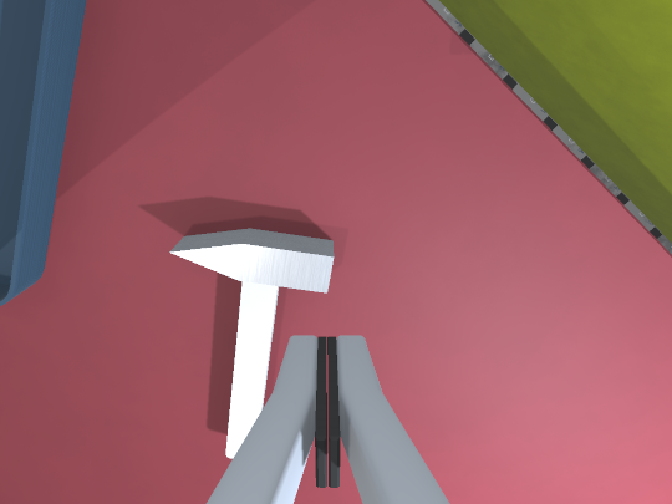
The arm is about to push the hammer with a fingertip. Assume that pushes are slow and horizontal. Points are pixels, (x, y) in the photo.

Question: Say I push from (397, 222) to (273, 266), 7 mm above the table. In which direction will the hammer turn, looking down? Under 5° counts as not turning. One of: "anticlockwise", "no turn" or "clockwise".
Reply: no turn
